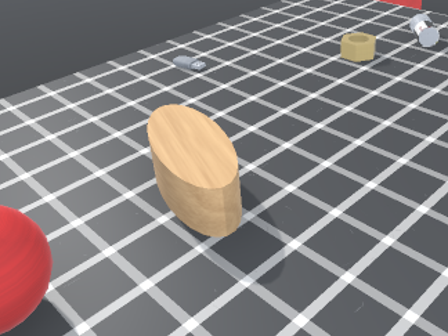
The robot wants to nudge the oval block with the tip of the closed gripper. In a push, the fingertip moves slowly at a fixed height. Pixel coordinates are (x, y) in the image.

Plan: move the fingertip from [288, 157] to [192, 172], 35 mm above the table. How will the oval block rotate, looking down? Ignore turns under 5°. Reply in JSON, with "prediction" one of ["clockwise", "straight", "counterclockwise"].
{"prediction": "clockwise"}
